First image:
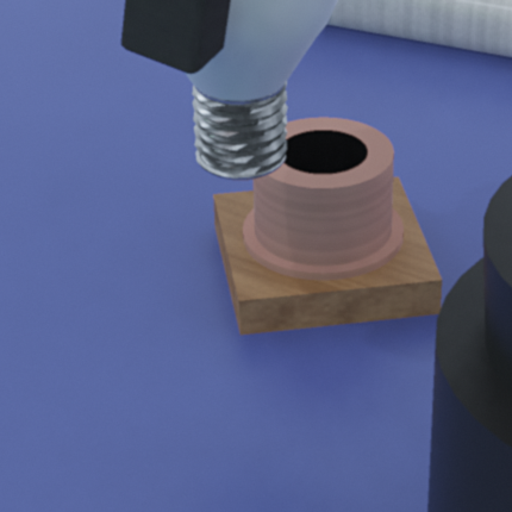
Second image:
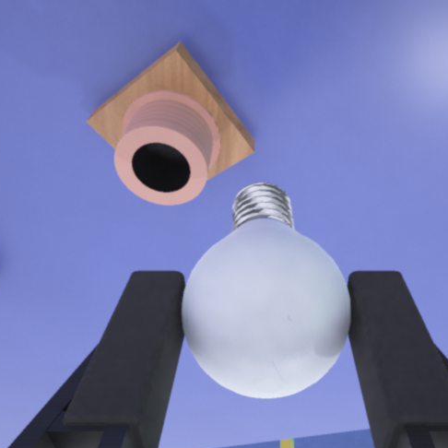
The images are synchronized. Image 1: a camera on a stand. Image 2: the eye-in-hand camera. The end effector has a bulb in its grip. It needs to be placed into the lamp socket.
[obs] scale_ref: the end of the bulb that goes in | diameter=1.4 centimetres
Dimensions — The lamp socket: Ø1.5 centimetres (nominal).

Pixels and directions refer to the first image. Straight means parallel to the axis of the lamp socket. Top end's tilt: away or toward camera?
toward
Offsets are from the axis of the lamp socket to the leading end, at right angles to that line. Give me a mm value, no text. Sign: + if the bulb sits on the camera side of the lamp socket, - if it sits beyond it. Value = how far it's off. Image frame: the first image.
22.7
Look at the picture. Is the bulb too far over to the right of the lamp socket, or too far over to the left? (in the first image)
left
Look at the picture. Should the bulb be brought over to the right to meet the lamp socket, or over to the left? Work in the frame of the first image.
right
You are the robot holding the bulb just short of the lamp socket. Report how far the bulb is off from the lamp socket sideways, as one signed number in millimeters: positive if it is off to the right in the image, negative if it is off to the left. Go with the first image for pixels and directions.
-12.9 mm
